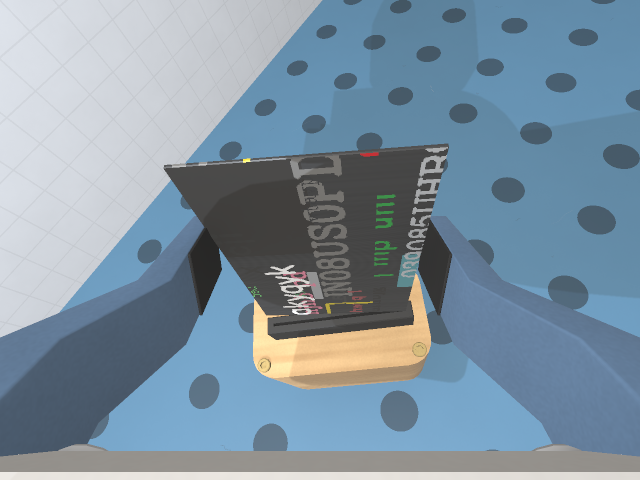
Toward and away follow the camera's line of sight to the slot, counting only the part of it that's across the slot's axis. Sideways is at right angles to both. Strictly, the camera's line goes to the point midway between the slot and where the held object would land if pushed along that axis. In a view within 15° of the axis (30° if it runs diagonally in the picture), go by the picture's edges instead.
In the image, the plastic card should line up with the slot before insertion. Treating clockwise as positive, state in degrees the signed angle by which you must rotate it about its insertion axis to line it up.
-3°
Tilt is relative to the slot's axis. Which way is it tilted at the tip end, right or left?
left
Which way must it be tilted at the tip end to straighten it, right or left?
right
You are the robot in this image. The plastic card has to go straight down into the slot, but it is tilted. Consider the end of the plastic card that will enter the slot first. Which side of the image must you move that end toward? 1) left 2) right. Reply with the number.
2
